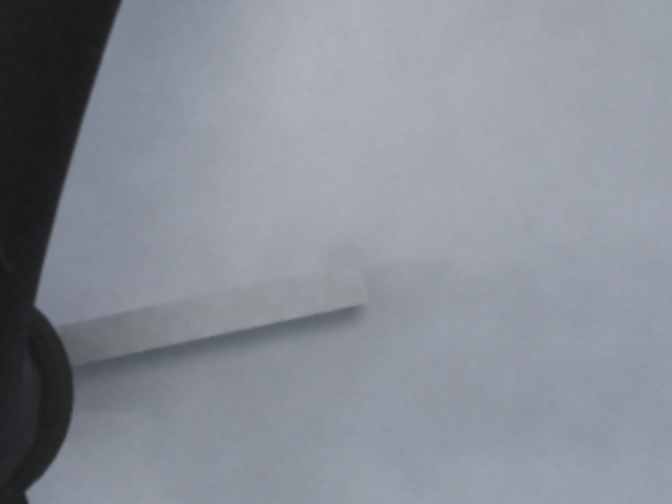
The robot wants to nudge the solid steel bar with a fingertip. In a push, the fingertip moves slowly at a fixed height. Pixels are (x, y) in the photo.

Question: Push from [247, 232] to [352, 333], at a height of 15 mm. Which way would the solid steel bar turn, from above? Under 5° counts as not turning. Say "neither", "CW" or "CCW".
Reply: CW
